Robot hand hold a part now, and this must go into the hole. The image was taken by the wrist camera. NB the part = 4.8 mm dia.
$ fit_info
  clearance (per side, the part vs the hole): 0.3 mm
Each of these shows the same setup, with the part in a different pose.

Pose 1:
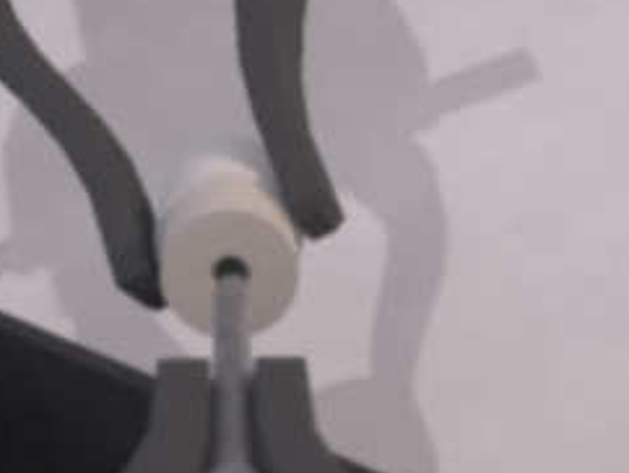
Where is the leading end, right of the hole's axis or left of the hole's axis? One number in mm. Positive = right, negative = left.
0

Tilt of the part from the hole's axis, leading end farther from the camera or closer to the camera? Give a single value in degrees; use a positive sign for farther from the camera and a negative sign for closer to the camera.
0
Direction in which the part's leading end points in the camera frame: [-0.01, -0.26, 0.97]

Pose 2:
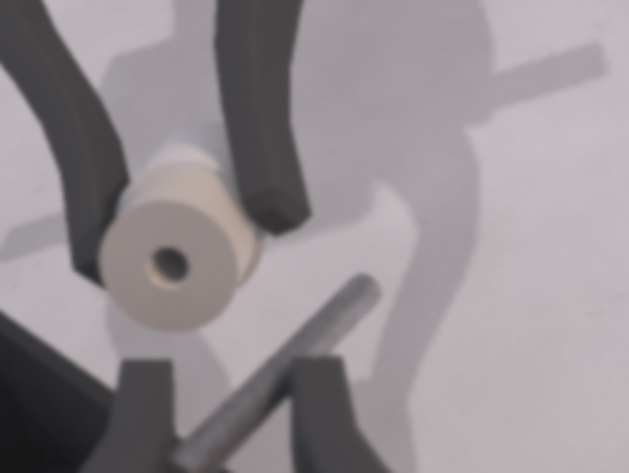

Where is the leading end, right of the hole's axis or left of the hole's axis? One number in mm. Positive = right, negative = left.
25

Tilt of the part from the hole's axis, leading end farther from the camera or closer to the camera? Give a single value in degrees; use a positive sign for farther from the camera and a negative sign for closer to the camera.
-8
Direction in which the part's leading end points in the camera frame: [0.46, -0.28, 0.84]

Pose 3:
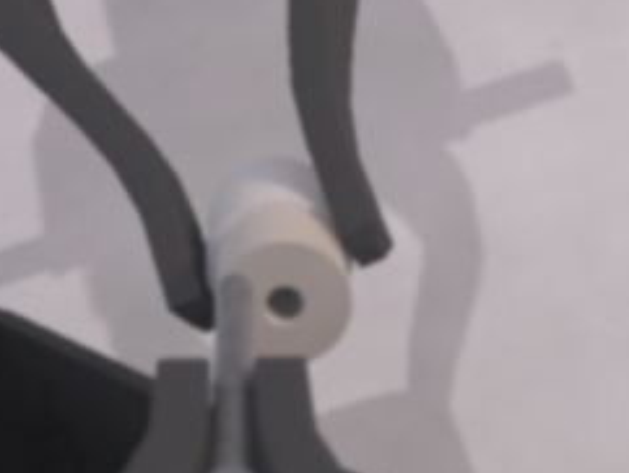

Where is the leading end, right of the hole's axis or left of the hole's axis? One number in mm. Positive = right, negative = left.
-7

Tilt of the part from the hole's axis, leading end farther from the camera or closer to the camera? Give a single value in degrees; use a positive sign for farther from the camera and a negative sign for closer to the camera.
2
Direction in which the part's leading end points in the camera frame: [0.01, -0.27, 0.96]

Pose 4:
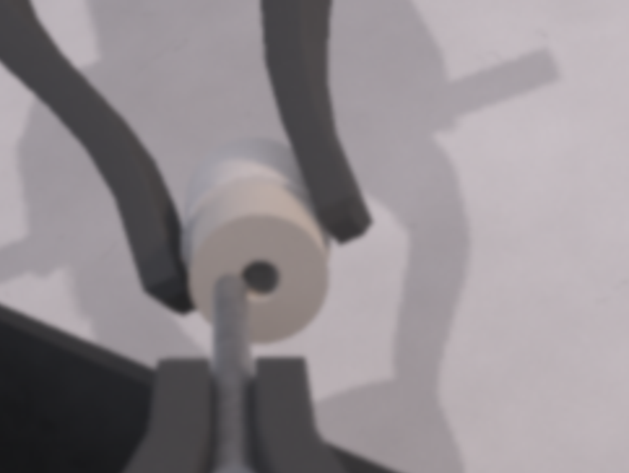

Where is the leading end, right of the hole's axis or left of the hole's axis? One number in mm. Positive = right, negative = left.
-4

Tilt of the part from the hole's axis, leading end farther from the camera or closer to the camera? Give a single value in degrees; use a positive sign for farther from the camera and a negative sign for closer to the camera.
0
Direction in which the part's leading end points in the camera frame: [-0.01, -0.27, 0.96]

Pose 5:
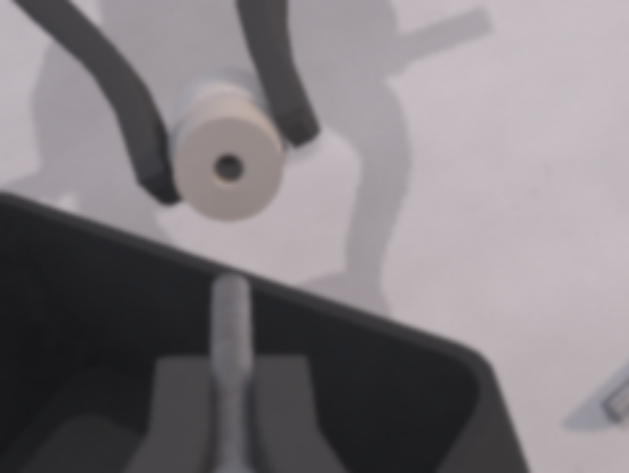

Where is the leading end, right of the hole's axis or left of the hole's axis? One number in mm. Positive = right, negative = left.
0

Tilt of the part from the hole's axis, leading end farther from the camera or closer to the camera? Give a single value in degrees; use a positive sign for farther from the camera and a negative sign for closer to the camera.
0
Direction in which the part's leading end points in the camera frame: [-0.01, -0.27, 0.96]

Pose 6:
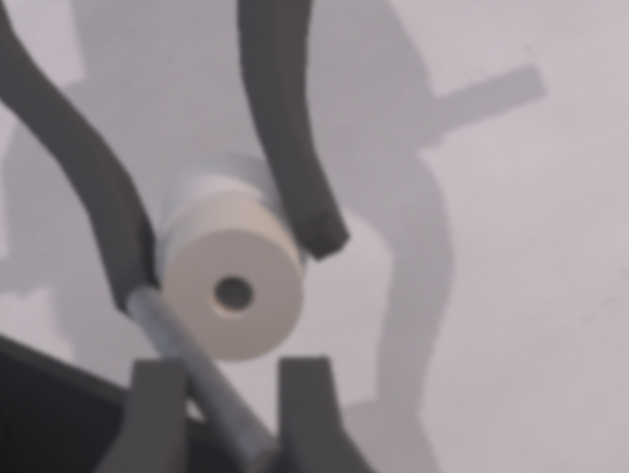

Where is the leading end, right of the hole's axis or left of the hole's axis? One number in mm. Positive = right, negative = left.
-12

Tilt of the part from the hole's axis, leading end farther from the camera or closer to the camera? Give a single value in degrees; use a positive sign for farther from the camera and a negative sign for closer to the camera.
3
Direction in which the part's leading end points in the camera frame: [-0.30, -0.21, 0.93]

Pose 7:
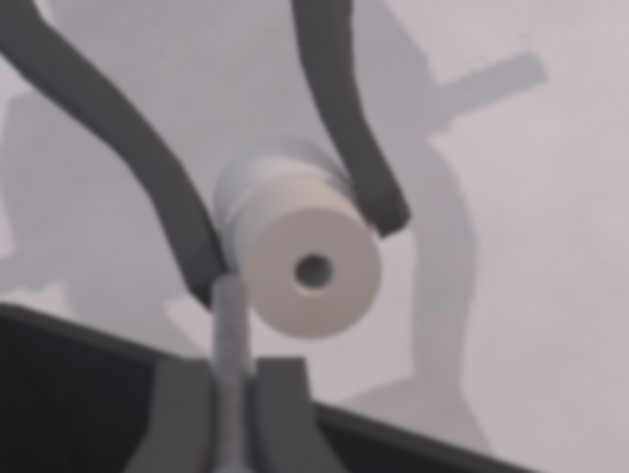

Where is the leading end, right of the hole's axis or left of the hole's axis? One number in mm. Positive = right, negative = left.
-11
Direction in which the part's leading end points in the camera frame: [-0.01, -0.27, 0.96]
